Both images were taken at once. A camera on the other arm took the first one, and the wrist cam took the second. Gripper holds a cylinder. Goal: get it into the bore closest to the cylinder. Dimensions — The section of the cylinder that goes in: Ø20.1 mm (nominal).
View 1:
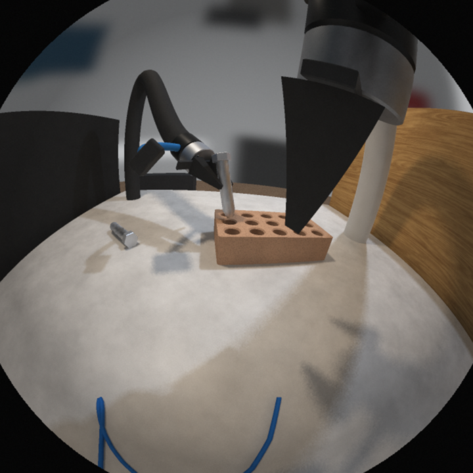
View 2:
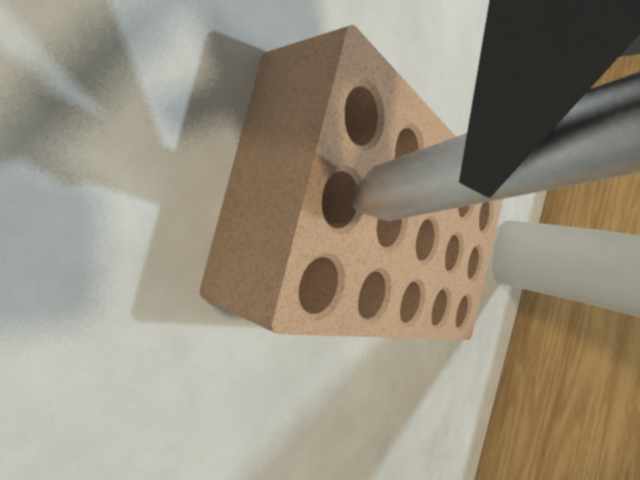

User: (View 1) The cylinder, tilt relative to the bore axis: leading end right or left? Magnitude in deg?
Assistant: 13° right
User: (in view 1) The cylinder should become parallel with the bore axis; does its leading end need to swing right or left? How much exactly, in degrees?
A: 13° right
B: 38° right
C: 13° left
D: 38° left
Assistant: C
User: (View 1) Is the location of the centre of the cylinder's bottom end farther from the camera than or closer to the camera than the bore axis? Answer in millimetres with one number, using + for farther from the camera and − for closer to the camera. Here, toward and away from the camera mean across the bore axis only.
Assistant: 1
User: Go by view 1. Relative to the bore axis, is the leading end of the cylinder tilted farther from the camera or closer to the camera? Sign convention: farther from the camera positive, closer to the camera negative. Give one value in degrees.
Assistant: -11
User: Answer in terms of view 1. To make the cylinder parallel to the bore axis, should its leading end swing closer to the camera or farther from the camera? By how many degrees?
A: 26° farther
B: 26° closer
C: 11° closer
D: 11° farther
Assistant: D
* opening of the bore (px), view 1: [229, 221]
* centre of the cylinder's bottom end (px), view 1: [229, 217]
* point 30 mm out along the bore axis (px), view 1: [230, 204]
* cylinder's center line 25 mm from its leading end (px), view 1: [227, 202]
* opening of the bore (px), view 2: [344, 200]
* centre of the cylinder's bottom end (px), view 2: [360, 199]
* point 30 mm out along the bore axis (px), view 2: [414, 206]
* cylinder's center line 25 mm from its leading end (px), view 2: [415, 184]
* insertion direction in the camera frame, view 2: [-0.72, -0.15, 0.68]
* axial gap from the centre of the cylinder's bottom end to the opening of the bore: 7 mm
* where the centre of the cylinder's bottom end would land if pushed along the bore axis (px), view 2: [346, 198]
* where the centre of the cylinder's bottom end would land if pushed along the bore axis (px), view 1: [229, 221]
